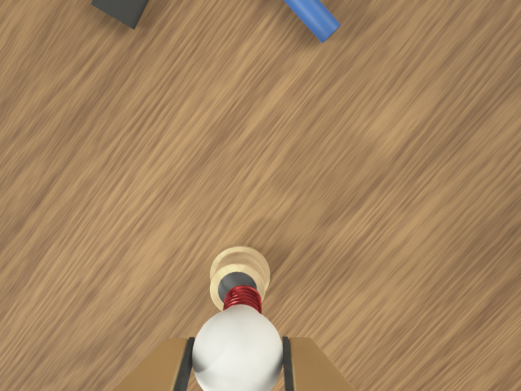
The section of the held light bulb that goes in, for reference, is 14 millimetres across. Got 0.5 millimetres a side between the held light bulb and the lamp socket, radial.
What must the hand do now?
Swing the held light bulb's rear end 6° toward the camera, pivoting on its leading end. Shift the held light bulb 2.7 mm left and 1.5 mm toward the camera. Then push it straight in.

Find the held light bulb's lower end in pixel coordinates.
(243,300)

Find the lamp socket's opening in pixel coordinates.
(237,290)

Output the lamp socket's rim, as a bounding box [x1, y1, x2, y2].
[217, 271, 257, 308]

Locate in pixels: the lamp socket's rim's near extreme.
(240,271)

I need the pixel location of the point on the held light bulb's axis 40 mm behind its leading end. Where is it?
(235,377)

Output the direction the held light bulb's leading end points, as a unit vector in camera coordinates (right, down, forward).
[0.01, -0.28, 0.96]

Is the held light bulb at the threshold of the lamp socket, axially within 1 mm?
no

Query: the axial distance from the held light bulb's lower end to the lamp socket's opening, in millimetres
5.2 mm

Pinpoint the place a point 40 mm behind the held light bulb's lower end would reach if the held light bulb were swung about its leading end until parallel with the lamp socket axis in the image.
(235,363)

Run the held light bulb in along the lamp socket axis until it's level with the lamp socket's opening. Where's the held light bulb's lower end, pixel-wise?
(244,295)
